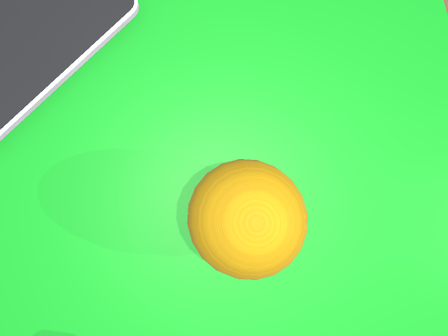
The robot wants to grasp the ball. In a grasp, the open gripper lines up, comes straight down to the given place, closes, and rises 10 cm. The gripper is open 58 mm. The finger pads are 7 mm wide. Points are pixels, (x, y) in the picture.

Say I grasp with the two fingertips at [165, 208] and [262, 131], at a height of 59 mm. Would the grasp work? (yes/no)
no
